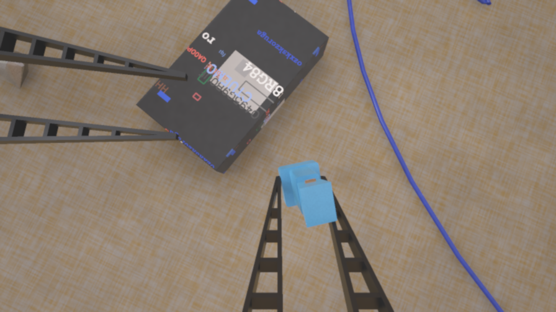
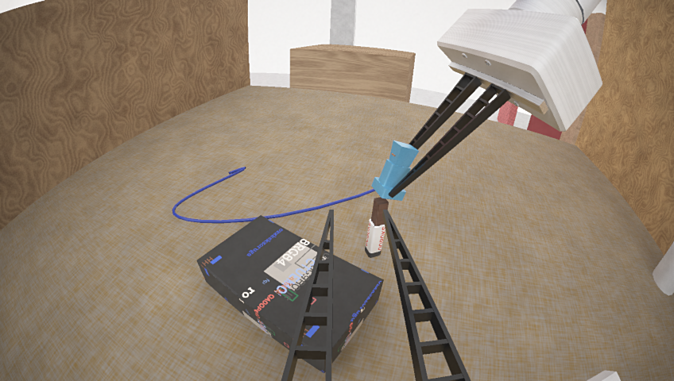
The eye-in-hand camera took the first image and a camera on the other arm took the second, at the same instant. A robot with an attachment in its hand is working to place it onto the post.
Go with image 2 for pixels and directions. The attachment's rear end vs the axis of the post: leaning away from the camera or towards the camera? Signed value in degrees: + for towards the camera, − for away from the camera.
-12

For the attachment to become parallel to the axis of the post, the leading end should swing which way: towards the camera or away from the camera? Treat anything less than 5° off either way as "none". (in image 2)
Away

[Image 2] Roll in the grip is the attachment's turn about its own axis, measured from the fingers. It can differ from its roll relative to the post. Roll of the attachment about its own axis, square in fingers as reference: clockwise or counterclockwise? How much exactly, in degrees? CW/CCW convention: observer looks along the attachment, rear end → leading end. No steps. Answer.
Counterclockwise, 11°

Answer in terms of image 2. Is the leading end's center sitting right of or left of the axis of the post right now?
Right

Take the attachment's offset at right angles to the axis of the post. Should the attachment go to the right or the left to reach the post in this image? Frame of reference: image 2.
The left

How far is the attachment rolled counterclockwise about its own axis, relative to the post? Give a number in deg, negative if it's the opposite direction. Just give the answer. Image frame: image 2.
-3

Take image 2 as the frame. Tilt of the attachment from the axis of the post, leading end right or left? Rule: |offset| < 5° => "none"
Left

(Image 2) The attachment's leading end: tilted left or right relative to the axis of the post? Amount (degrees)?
Left, 13°

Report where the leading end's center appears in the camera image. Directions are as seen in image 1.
[299, 181]

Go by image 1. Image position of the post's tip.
[299, 176]

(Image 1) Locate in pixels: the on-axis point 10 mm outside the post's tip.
[301, 175]

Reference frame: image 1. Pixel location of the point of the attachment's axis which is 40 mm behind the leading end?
[316, 202]

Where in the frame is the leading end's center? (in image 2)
[386, 193]

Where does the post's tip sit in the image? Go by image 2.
[381, 200]

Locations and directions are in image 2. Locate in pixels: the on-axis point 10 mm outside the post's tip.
[382, 191]

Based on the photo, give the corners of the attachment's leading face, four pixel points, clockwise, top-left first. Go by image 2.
[370, 185], [391, 188], [402, 201], [381, 198]

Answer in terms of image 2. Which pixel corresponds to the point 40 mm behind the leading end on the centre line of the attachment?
[404, 150]

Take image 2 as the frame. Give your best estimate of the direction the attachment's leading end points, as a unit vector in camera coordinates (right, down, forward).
[-0.30, 0.86, 0.40]

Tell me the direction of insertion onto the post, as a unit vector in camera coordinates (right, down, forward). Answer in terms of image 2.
[-0.04, 0.83, 0.55]

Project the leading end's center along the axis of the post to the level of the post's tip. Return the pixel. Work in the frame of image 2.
[385, 201]

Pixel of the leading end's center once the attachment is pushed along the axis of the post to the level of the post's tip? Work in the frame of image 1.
[298, 181]
